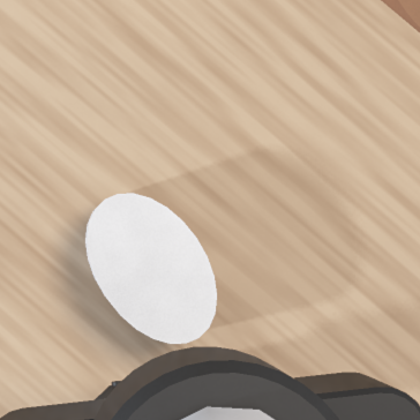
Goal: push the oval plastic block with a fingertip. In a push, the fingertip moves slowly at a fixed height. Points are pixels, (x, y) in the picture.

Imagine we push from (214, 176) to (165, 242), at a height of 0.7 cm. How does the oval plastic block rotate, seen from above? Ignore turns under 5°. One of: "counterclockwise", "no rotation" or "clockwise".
no rotation
